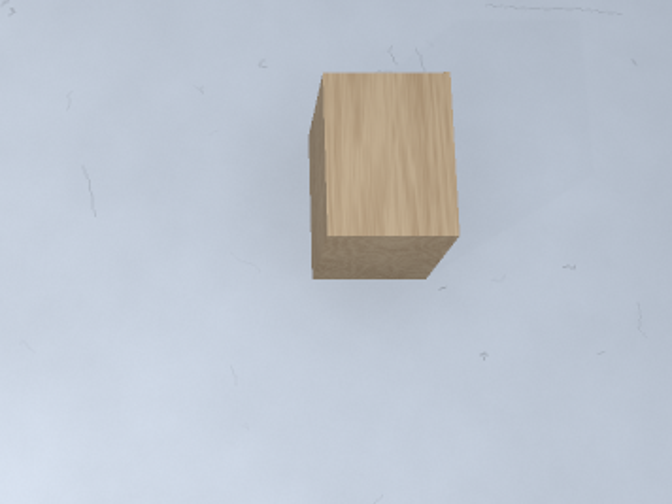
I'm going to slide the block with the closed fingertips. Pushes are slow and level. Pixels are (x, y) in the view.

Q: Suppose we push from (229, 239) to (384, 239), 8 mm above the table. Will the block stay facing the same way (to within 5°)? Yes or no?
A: No
